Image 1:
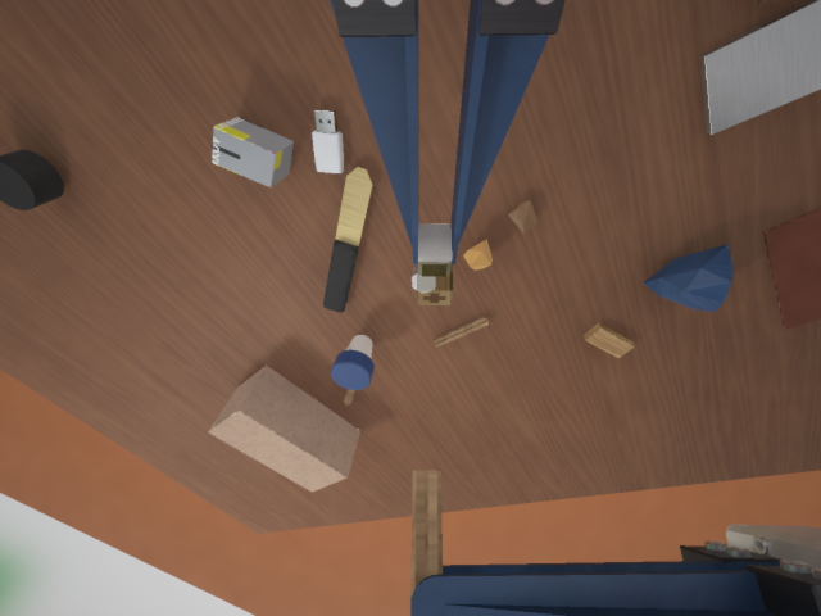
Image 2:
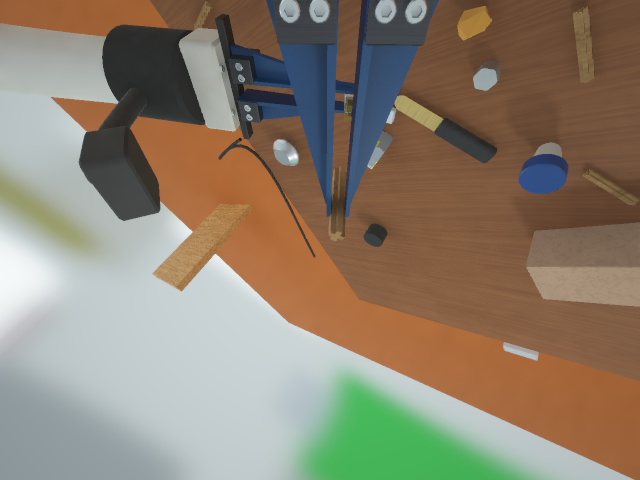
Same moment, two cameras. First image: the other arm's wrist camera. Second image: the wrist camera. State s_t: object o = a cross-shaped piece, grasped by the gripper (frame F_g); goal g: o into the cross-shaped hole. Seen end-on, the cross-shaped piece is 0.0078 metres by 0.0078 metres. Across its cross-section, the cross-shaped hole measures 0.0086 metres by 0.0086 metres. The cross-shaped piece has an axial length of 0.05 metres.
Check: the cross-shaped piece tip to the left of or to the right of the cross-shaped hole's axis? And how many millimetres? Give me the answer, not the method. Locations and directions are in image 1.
3 mm left
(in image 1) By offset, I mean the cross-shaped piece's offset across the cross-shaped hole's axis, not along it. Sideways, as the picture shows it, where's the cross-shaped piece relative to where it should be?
Too far left
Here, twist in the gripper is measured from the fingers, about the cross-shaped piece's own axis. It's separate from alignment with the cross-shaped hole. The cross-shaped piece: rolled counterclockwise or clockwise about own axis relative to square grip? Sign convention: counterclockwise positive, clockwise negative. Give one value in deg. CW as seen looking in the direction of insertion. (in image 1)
-23.5
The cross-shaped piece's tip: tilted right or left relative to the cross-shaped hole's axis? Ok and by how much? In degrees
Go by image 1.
0.1 degrees left
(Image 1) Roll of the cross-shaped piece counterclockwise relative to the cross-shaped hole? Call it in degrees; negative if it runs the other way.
-23.5
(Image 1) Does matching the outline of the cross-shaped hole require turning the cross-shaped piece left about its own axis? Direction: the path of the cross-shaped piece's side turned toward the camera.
yes
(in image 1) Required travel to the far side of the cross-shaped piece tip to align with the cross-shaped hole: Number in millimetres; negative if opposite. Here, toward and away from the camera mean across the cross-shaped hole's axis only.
+11
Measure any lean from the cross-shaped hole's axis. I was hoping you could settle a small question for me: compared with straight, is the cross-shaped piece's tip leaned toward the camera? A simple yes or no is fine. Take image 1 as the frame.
No
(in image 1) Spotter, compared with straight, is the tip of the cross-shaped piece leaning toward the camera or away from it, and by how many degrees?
Away from the camera, 2.4°
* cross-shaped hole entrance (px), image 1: (434, 298)
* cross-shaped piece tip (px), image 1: (427, 470)
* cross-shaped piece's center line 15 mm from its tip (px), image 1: (427, 530)
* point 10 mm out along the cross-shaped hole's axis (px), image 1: (434, 322)
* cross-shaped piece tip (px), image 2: (340, 171)
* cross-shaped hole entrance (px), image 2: (354, 114)
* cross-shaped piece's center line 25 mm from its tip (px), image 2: (338, 200)
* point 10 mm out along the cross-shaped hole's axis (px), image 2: (354, 121)
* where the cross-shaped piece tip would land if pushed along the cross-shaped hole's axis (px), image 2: (339, 118)
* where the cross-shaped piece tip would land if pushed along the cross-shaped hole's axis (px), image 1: (427, 285)
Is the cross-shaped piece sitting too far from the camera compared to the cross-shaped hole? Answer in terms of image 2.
Yes
